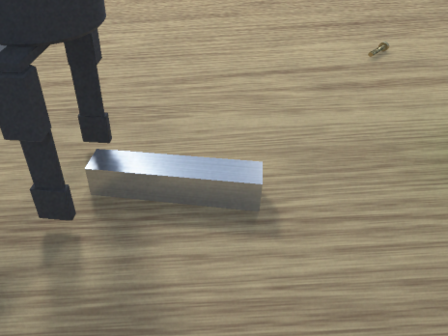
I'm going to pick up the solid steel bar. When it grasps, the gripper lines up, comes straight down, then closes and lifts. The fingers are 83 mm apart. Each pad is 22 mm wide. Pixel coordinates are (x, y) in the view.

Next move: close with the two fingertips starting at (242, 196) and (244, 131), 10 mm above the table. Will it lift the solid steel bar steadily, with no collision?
No
